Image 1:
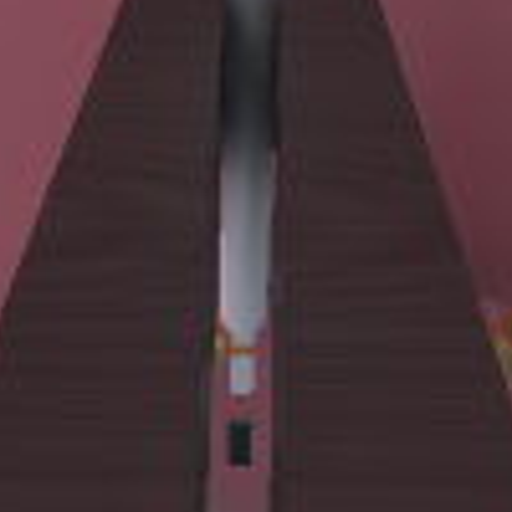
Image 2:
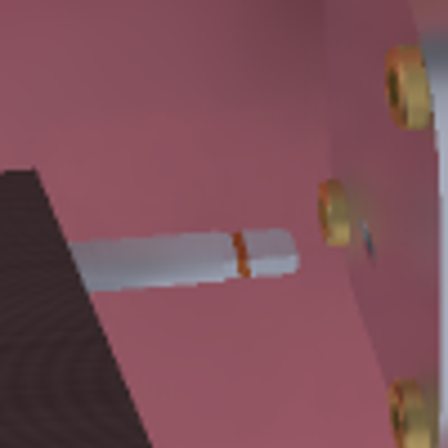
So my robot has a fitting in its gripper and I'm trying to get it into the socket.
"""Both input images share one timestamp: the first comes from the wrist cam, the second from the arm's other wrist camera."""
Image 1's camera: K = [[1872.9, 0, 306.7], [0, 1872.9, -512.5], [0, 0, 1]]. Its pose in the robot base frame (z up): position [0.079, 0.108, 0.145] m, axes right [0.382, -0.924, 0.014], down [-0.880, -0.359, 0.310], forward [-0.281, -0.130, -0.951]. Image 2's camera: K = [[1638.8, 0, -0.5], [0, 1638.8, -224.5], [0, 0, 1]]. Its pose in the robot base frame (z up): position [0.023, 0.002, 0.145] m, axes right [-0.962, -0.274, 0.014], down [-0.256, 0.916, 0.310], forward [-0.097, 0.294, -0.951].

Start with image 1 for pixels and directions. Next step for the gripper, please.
It's lined up and straight, so slide it straight in.

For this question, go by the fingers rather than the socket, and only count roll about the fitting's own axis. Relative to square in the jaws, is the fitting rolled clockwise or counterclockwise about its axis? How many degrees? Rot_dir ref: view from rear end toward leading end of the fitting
Can't tell exactly from this view: probably between 6.0 degrees clockwise and 24.0 degrees counterclockwise. I'd look again from closer, or from another side.

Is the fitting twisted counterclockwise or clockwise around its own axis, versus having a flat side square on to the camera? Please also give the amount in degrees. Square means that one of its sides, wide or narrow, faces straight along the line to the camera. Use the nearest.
Hard to tell from this view: probably between 18.0 degrees clockwise and 12.0 degrees counterclockwise. A closer look or another angle would help.
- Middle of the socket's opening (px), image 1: (239, 440)
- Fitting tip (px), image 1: (241, 378)
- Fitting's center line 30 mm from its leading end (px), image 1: (250, 37)
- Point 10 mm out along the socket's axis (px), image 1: (242, 334)
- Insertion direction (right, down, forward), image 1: [-0.03, 0.95, 0.31]
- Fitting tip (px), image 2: (294, 250)
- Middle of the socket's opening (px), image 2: (368, 244)
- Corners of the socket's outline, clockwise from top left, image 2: (362, 220), (373, 249), (374, 269), (362, 239)
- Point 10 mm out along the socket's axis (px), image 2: (244, 254)
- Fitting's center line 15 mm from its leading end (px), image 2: (109, 264)
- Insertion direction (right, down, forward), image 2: [1.00, -0.08, -0.01]
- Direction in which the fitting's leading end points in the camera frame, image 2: [1.00, -0.08, -0.01]
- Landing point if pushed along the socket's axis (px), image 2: (368, 244)
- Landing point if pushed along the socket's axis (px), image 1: (240, 440)
